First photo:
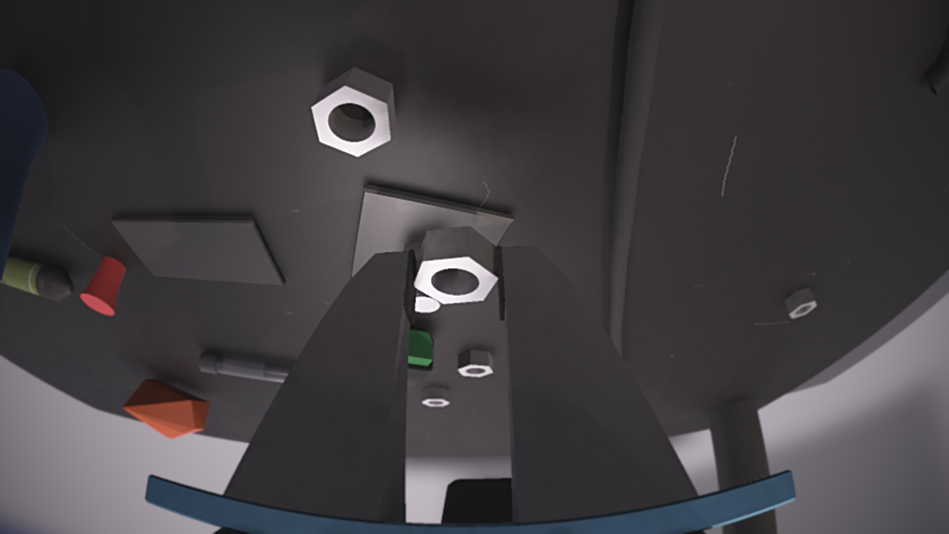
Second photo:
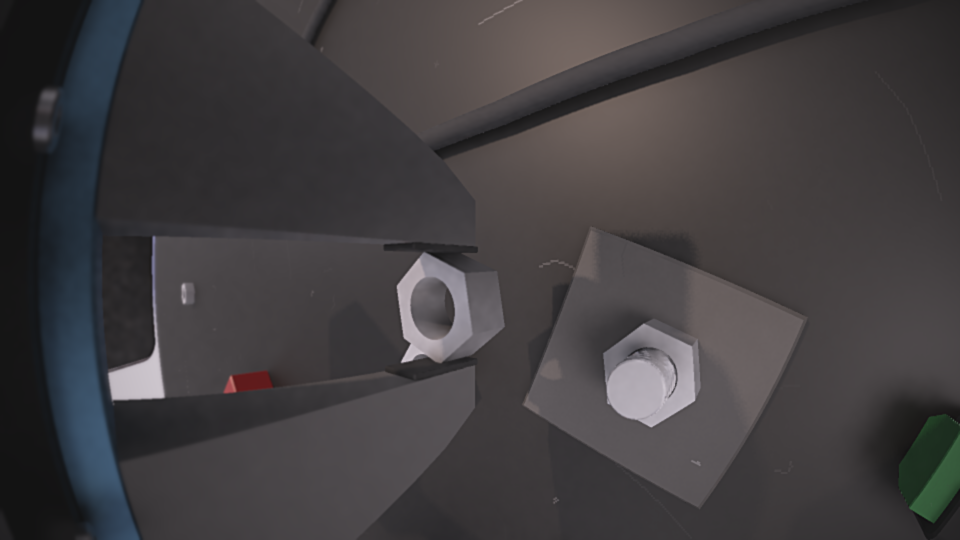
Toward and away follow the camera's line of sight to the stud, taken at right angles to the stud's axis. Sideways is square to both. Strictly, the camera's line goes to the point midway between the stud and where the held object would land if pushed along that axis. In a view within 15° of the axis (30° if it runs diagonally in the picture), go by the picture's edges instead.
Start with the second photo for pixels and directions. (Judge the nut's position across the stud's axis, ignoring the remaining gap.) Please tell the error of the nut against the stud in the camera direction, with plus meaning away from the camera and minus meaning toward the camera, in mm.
+23.3 mm
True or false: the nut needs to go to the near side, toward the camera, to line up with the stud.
True
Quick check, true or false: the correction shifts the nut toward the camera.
True
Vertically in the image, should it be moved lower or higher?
Lower
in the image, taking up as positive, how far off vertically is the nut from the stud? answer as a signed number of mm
+22.4 mm
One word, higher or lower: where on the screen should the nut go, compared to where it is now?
lower
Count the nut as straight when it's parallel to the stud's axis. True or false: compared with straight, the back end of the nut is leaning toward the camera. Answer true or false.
false
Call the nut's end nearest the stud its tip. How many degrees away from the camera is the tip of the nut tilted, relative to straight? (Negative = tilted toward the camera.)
-3°
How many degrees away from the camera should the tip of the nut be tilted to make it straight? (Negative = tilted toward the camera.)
3°
